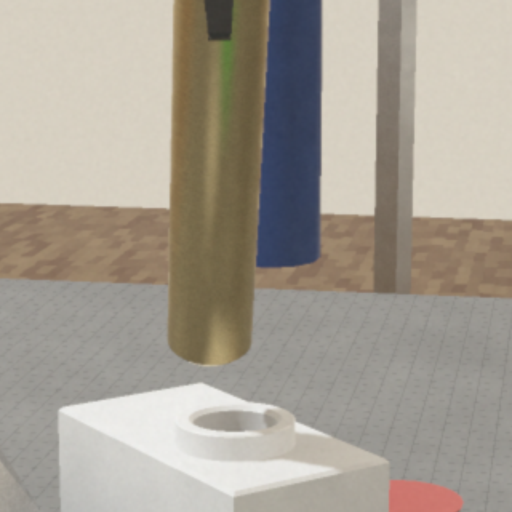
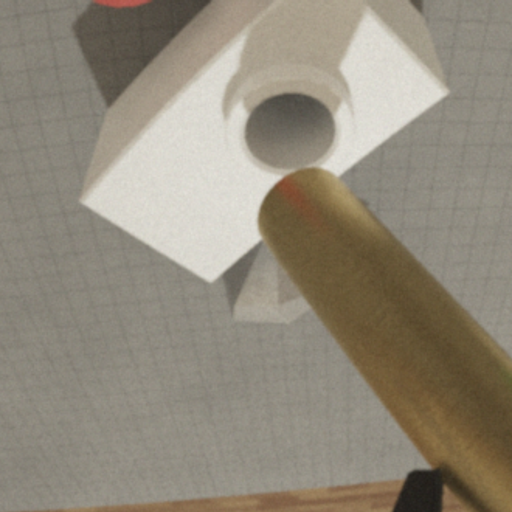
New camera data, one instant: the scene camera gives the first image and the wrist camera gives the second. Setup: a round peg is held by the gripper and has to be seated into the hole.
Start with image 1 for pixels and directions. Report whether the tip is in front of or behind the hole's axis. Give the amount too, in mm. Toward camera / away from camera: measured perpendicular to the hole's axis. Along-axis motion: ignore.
0.5 mm in front

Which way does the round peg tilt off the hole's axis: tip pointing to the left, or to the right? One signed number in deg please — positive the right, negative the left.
-2

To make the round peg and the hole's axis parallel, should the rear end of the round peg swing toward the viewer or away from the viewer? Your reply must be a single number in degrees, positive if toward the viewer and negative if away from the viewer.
-22
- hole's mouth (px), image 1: (235, 418)
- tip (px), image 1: (209, 344)
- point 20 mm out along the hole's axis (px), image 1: (235, 341)
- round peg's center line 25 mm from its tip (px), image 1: (212, 261)
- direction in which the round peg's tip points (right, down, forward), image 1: [-0.06, 0.81, 0.58]
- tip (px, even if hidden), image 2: (299, 207)
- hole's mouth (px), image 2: (290, 135)
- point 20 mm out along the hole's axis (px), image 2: (291, 187)
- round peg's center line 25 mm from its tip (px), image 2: (351, 269)
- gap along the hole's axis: 19.3 mm
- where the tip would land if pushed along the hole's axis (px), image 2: (297, 156)
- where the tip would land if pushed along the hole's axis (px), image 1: (209, 418)
